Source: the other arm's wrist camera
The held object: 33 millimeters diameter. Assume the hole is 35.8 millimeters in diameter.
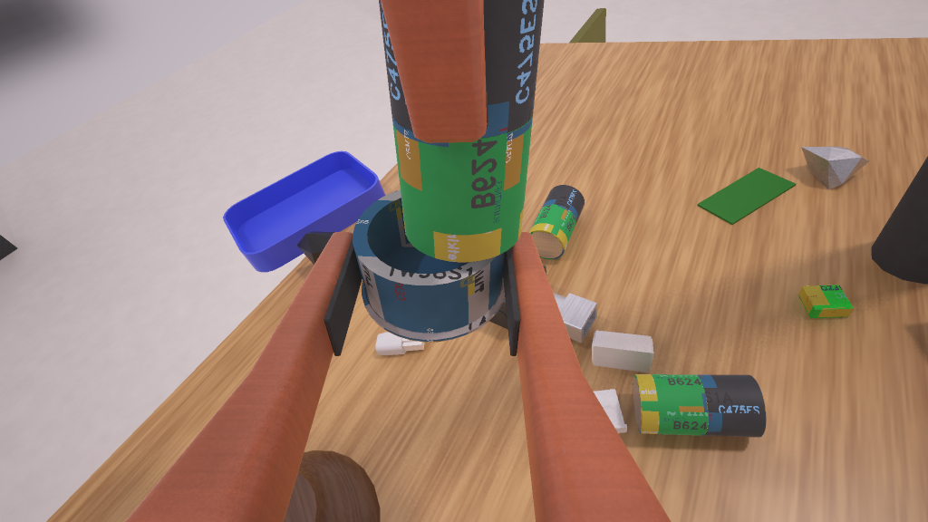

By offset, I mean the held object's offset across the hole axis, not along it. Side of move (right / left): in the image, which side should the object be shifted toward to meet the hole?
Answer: Left

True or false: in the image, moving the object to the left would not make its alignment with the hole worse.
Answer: True

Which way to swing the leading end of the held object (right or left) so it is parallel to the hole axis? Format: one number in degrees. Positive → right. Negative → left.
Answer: 1

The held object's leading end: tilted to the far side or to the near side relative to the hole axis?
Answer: near side

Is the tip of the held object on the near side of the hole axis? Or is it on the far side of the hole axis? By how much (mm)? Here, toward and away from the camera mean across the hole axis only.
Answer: 1.8 mm to the near side

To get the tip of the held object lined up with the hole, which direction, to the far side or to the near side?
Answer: far side
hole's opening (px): (429, 228)
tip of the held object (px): (463, 226)
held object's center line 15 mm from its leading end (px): (463, 178)
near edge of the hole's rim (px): (430, 273)
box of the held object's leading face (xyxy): [405, 195, 521, 263]
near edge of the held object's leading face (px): (467, 263)
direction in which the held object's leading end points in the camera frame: [0.00, 0.76, 0.65]
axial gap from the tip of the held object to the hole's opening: 1.9 mm
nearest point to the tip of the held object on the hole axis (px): (429, 223)
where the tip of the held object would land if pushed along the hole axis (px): (463, 231)
